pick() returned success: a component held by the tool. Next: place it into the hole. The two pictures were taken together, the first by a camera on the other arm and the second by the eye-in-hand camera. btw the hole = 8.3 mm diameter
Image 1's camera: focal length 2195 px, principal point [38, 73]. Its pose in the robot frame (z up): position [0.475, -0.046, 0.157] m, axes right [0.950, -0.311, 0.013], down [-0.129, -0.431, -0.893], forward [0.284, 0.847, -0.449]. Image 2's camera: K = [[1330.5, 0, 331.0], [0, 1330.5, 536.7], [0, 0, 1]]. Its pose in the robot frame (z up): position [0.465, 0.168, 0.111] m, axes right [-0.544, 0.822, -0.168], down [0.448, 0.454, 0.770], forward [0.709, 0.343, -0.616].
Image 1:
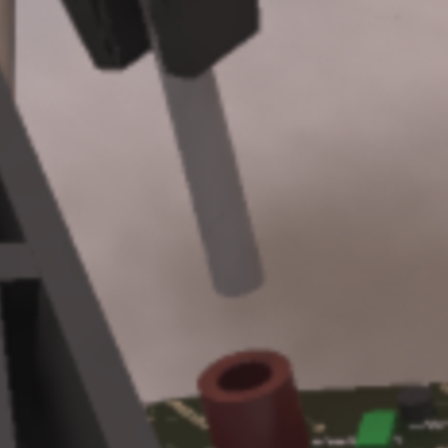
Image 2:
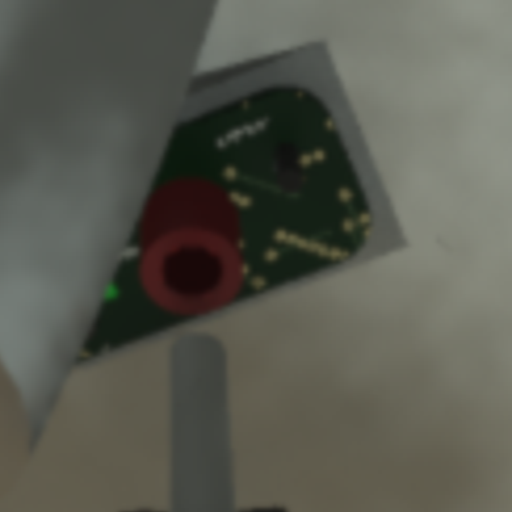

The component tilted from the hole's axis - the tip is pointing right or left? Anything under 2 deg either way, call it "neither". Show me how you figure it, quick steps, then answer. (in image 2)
Tip at [197, 355]
20 mm back along its center line: [201, 455]
If it were straight, that would be at [201, 455]
The difference has a component of 0.0 px left
At about 8.15 px/mm, that's 0.0 / 8.15 = 0.0 mm
Its back end leans asin(0.0 / 20) = 0° that way
Answer: neither

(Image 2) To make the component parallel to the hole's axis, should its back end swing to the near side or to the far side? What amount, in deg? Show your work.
If it were straight, the component would be seen about 38° from end-on
It's seen about 38° from end-on
Its back end leans 38 - 38 = 0°
Answer: 0 deg

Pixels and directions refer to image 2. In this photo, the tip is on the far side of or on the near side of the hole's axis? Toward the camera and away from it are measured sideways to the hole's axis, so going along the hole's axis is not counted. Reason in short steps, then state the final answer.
Image 2: tip at [197, 355], hole at [192, 273]
Image 1: tip at [239, 283], hole at [244, 375]
Let g be the gap along the axis, d the offset away from image 2's camera, and s the offset to the right in image 2
s ≈ 0.4 mm
In image 2 it looks 10.9 mm out along the axis: 0.56 g + 0.83 d = 10.9
In image 1 it looks 13.0 mm out along the axis: 0.86 g + 0.36 d + 0.35 s = 13.0
Solving: g = 13.2 mm, d = 4.2 mm
Answer: Far side

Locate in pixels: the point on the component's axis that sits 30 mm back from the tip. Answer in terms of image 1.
[193, 99]

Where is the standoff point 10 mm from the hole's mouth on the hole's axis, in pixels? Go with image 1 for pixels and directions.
[229, 316]

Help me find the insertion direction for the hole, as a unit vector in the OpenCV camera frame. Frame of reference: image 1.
[0.25, 0.90, 0.36]

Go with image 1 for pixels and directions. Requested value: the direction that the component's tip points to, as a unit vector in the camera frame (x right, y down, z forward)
[0.25, 0.90, 0.36]

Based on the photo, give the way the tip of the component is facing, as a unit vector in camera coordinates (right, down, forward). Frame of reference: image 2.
[-0.09, -0.71, 0.70]

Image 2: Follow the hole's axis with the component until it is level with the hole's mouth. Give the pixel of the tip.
[195, 298]

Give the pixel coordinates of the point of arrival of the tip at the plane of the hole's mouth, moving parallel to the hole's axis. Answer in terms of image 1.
[258, 359]
